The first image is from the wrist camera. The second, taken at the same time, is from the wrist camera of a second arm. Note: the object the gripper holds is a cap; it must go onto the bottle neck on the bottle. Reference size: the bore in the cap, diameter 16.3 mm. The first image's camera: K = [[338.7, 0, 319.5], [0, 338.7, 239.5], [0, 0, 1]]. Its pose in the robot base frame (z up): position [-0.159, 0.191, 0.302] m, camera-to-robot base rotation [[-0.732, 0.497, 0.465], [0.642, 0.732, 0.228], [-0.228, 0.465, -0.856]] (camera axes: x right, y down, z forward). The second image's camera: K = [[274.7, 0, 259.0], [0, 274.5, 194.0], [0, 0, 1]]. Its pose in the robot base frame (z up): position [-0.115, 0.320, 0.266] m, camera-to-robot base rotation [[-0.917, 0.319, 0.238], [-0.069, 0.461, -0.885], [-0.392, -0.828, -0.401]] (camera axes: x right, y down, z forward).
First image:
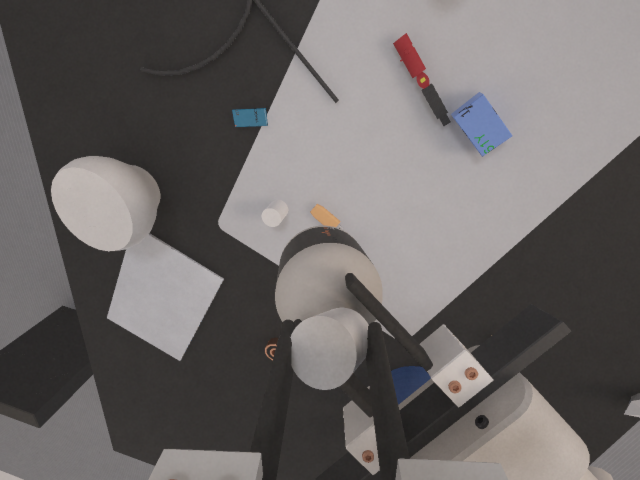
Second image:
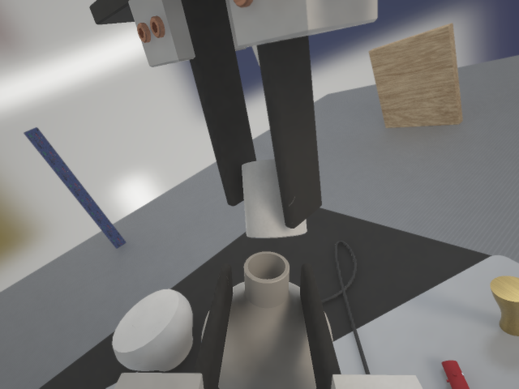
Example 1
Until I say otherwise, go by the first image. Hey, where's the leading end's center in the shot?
x=343, y=337

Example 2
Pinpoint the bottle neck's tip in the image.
x=338, y=332

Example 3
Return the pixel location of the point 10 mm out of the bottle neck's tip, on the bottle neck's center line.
x=341, y=347

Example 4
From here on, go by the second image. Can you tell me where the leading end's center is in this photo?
x=276, y=234

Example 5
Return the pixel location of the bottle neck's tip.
x=266, y=265

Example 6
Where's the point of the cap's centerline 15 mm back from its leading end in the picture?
x=273, y=188

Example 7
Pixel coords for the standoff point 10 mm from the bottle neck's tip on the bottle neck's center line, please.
x=266, y=241

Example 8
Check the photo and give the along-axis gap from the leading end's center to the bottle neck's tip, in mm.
11

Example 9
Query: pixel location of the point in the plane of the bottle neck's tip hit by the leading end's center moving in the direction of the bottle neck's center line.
x=276, y=259

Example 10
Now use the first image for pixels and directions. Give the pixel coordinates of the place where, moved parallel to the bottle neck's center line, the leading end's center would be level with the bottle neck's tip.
x=339, y=321

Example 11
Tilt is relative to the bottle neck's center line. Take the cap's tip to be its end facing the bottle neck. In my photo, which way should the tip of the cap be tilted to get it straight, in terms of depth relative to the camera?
Toward the camera

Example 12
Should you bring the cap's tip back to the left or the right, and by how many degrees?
The left, 18°

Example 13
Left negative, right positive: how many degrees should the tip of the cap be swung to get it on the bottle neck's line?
-18°

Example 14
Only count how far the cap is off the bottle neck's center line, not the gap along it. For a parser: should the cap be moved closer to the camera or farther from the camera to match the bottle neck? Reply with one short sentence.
It should be moved farther from the camera.

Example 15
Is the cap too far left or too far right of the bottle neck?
right

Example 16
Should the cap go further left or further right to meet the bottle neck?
left

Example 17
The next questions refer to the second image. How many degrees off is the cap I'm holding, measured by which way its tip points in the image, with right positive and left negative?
5°
